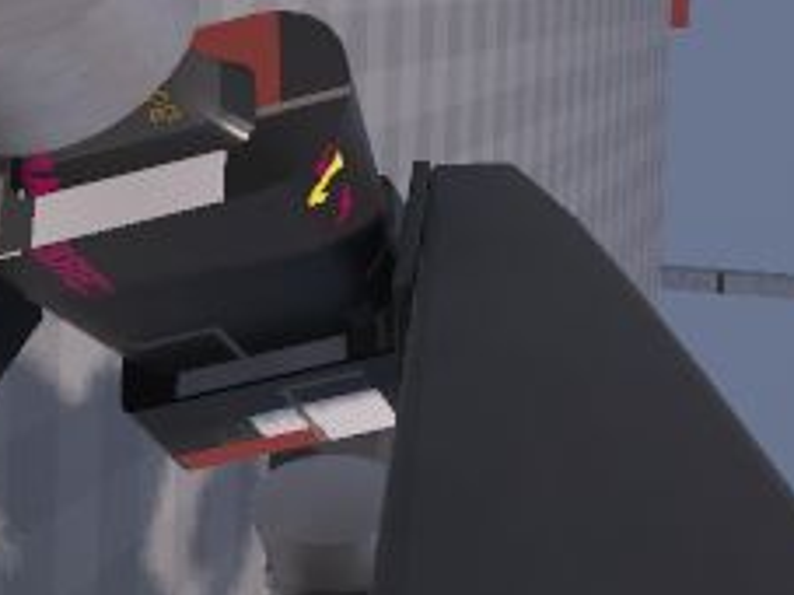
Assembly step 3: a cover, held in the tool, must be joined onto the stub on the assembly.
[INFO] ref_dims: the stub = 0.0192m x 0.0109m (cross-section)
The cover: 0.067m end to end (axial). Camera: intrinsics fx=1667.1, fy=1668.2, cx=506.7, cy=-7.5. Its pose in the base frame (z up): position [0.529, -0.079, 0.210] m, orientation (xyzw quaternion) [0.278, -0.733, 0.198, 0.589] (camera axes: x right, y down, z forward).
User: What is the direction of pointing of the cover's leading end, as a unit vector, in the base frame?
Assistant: [-0.99, -0.04, 0.11]
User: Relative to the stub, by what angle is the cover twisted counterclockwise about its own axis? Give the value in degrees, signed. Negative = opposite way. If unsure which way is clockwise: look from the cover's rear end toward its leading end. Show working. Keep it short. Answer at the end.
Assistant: Across its leading end, its midline runs from (182, 384) to (440, 324)
Matched to the stub, that would run from (183, 373) to (441, 336)
So it's rolled about 5° counterclockwise
Final answer: 5
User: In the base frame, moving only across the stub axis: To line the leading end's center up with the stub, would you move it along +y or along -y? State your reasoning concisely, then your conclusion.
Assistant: Move right ≈ -1.3 mm, along [-0.13, -0.44, 0.89]
Move farther from the camera ≈ -2.5 mm, along [0.06, -0.90, -0.43]
y: -1.3 × -0.44 + -2.5 × -0.9 = 2.8 mm
Final answer: +y
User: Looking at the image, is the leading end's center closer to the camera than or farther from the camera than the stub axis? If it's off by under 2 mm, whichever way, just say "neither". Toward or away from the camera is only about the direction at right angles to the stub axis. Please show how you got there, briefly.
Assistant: Leading end at (310, 355), stub at (330, 498)
Gap along the axis ≈ 31.3 mm
Pushed straight on, it lands at (336, 475)
Its miss has a component of 20.3 px farther from the camera
Scale that way ≈ 8.01 px/mm
Offset = 20.3 / 8.01 = 2.5 mm
Final answer: Farther
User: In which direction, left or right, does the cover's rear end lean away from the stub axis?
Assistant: Left
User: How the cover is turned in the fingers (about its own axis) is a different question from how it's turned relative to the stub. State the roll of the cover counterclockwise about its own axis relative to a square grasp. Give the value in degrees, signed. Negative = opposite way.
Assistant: 5
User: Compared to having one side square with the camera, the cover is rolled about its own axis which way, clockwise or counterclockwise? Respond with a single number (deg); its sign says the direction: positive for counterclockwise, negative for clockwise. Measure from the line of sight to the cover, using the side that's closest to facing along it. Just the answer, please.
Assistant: -31
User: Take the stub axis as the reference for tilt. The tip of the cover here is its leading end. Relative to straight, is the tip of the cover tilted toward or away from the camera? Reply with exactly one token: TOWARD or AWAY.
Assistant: TOWARD
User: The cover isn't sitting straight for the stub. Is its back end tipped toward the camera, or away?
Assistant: Away
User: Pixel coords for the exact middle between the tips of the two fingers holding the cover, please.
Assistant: (227, 239)
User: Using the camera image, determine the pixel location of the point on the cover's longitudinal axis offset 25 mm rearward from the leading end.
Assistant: (216, 235)
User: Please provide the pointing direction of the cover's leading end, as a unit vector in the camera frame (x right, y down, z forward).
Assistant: [0.26, 0.61, 0.75]
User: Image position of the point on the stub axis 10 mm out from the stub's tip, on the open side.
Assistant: (322, 464)
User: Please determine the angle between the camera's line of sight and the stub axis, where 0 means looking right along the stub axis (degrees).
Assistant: 23
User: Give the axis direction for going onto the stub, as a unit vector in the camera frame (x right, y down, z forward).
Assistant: [0.01, 0.63, 0.78]
